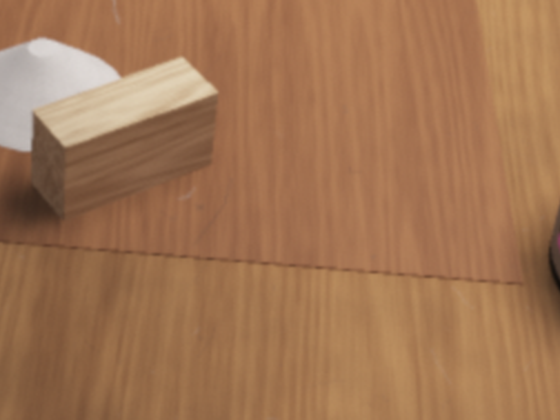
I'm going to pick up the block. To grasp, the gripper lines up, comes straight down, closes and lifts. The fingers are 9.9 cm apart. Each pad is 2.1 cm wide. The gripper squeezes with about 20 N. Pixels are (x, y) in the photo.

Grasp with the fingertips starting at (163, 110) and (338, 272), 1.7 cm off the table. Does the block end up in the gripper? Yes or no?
No
